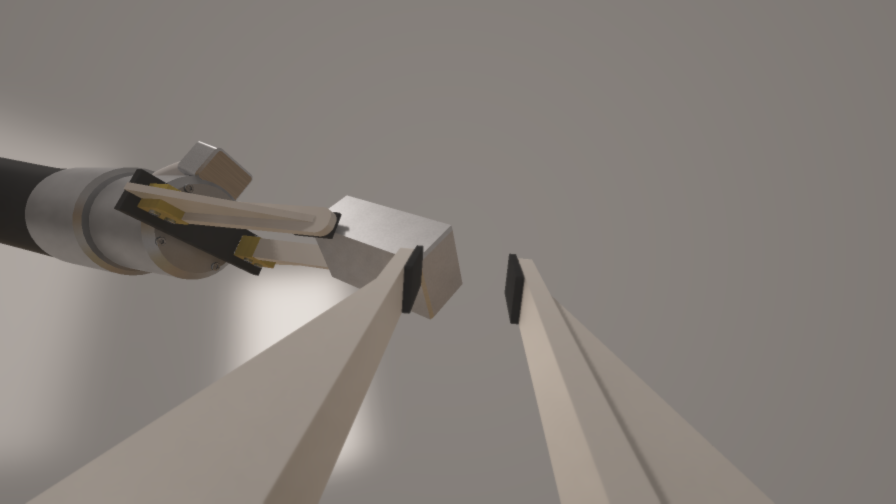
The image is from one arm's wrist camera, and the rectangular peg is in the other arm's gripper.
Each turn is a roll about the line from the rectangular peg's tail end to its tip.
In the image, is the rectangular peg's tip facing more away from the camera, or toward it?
Toward
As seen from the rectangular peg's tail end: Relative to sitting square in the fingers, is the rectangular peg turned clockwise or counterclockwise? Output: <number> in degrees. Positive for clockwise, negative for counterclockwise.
-27.6
